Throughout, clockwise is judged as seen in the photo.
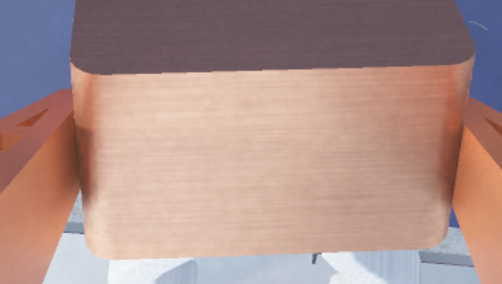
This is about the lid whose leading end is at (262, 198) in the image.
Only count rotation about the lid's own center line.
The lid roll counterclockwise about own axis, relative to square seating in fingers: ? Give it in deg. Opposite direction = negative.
6

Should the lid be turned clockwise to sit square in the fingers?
yes
